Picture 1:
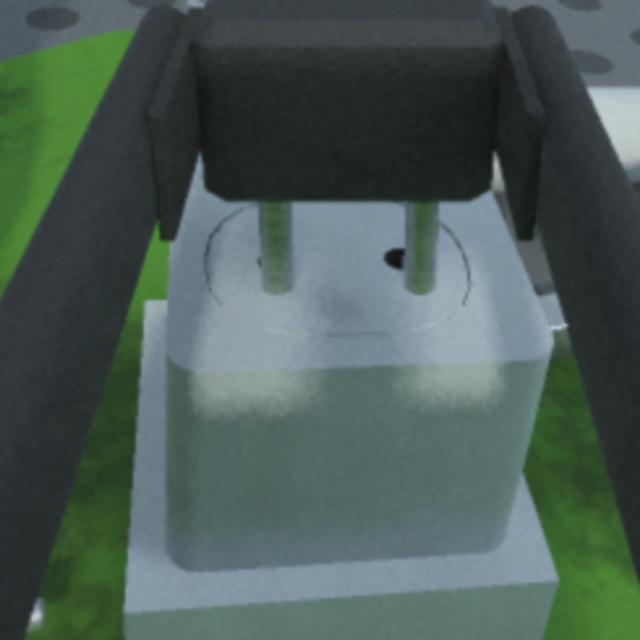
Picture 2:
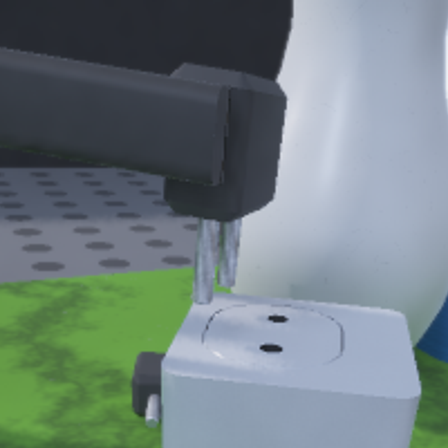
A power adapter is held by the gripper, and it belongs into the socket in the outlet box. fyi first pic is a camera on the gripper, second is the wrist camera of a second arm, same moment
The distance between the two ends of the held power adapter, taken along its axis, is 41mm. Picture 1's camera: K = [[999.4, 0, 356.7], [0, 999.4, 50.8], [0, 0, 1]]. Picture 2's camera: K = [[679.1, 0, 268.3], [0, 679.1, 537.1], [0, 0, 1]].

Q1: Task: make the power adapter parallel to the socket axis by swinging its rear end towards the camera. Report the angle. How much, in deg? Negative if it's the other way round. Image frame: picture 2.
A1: 4

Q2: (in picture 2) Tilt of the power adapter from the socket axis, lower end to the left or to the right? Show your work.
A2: Lower end at x=214, y=293
30 mm back along its center line: x=228, y=141
If it were straight, that would be at x=217, y=141
The difference has a component of 10.6 px to the right
At about 5.01 px/mm, that's 10.6 / 5.01 = 2.1 mm
Its rear end leans asin(2.1 / 30) = 4° that way, so its lower end points to the left
Answer: Left

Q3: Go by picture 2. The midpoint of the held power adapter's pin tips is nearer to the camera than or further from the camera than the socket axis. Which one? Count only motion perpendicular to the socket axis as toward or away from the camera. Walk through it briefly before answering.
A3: Picture 2: lower end at x=214, y=293, socket at x=274, y=333
Picture 1: lower end at x=349, y=287, socket at x=338, y=260
Let g be the gap along the axis, d the offset away from picture 2's camera, and s the offset to the right in picture 2
s ≈ -14.2 mm
In picture 2 it looks 7.4 mm out along the axis: 0.94 g + 0.35 d + 0.02 s = 7.4
In picture 1 it looks 1.8 mm across the axis (right is positive): -0.96 d - 0.28 s = 1.8
Solving: g = 7.3 mm, d = 2.3 mm
Answer: Further

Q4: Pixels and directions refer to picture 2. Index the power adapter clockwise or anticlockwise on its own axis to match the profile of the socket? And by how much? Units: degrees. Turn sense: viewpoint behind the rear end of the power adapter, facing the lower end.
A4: Anticlockwise, 8°
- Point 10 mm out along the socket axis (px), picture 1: x=343, y=206
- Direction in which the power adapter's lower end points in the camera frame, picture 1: [0.00, 0.91, 0.42]
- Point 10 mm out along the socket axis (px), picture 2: x=278, y=288
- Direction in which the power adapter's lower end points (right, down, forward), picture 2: [-0.14, 0.83, 0.54]
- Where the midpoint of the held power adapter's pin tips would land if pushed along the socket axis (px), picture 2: x=213, y=325
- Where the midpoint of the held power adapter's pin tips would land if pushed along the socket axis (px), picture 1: x=344, y=328

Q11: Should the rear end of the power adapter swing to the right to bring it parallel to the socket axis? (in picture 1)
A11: Yes
